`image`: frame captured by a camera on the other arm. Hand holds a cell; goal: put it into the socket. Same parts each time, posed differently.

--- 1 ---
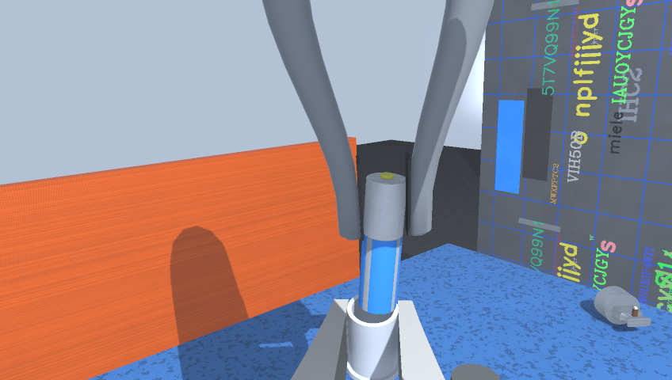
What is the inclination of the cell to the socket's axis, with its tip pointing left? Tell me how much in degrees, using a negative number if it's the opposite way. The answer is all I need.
4.0

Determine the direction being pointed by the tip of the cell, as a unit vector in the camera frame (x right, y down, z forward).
[-0.04, 0.95, 0.31]

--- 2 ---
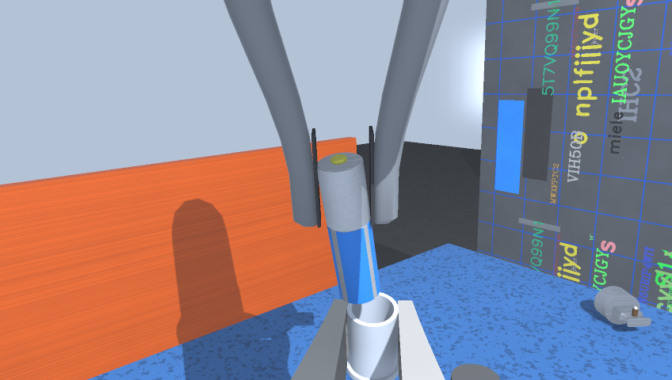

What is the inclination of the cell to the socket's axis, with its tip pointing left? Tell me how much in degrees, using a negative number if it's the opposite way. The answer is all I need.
-6.2

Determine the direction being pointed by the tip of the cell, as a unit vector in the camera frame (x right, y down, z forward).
[0.15, 0.88, 0.46]

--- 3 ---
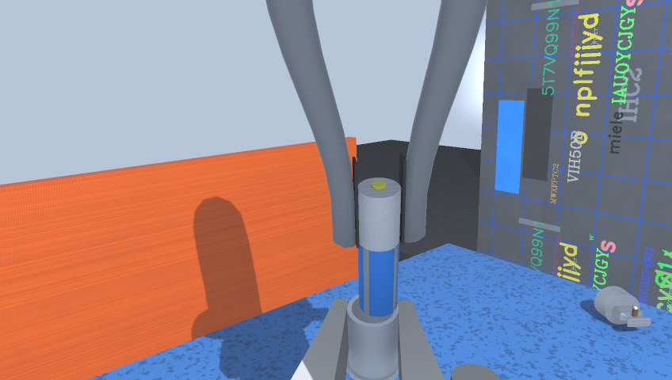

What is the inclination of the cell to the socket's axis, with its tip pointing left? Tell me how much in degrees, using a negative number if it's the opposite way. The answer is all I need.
0.3

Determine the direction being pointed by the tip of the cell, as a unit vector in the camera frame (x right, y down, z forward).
[0.04, 0.87, 0.49]

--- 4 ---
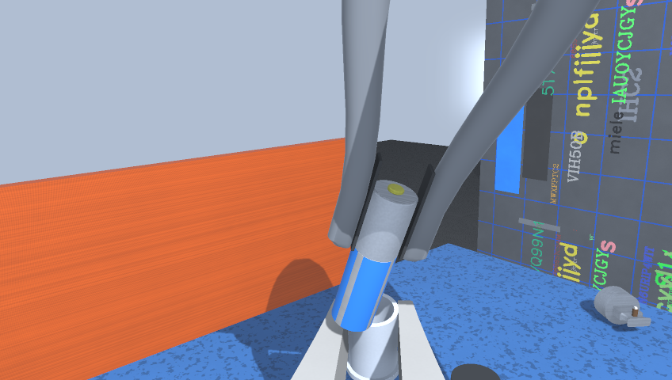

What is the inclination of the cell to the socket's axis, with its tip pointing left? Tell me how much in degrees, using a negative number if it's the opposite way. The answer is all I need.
16.2

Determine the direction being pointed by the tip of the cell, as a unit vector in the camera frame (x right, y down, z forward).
[-0.24, 0.86, 0.46]

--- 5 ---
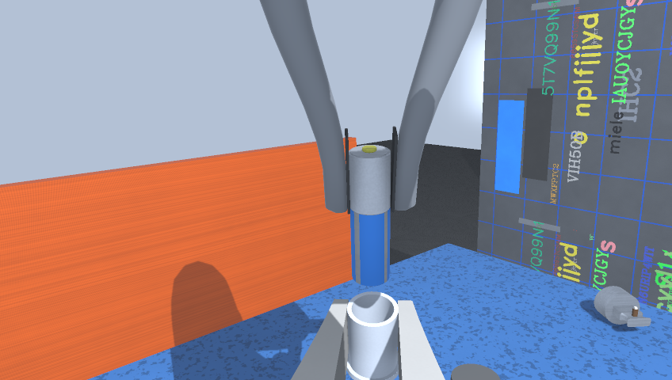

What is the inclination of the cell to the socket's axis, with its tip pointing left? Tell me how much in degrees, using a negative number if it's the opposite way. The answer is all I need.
-0.2

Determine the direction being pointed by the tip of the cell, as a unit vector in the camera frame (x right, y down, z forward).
[0.04, 0.91, 0.40]

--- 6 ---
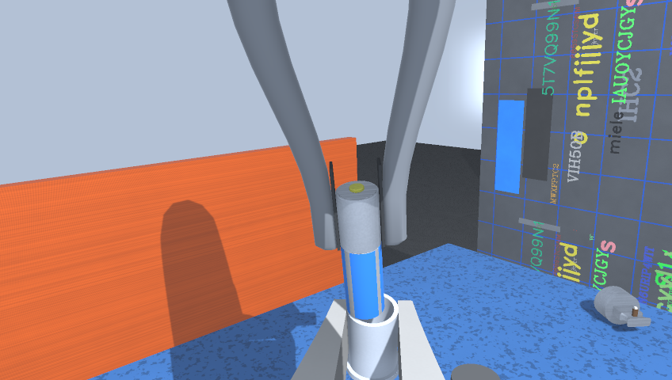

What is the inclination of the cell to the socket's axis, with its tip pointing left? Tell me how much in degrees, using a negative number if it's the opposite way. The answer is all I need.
-2.6

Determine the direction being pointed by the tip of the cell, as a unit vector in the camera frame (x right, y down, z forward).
[0.09, 0.88, 0.46]

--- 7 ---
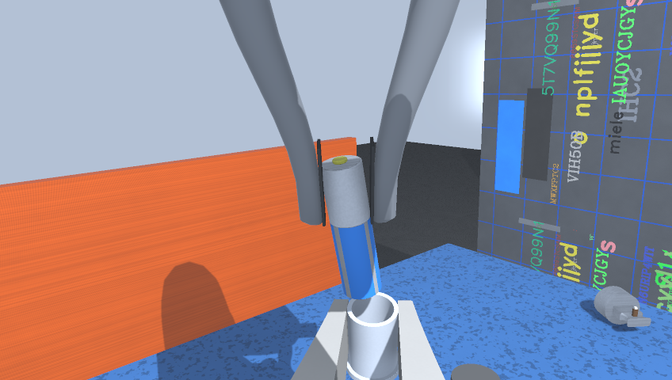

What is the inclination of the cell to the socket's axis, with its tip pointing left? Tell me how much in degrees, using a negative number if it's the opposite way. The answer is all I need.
-7.6

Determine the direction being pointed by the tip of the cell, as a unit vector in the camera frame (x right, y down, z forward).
[0.17, 0.91, 0.39]

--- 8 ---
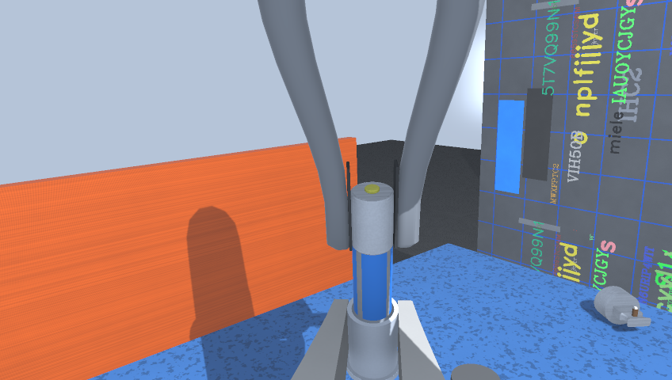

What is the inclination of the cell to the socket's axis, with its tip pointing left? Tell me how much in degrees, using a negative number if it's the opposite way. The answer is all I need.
0.0

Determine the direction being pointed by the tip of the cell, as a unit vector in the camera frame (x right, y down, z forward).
[0.04, 0.89, 0.46]
